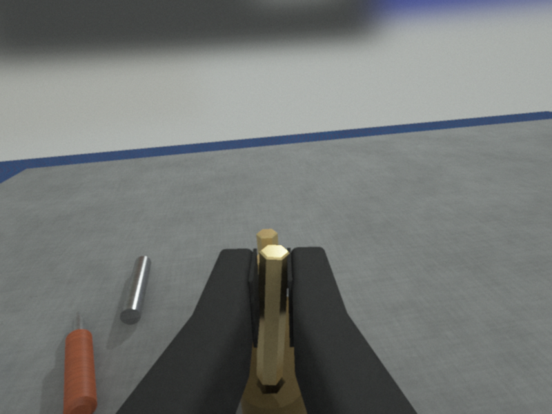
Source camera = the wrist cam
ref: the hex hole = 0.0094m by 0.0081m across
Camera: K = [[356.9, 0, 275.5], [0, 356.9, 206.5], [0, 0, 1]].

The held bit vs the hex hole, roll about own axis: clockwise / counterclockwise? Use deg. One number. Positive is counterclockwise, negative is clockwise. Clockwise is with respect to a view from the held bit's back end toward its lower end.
0
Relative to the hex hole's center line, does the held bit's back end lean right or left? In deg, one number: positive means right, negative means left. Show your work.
Lower end at [269, 376]
30 mm back along its center line: [272, 302]
If it were straight, that would be at [262, 302]
The difference has a component of 9.8 px right
At about 3.36 px/mm, that's 9.8 / 3.36 = 2.9 mm
Its back end leans asin(2.9 / 30) = 6° that way, so its lower end points left
So: 6
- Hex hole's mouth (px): [270, 382]
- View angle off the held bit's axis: 42°
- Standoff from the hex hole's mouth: 3.9 mm
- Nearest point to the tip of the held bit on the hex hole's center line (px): [269, 373]
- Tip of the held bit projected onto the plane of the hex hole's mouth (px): [270, 385]
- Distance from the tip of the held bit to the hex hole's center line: 1.1 mm
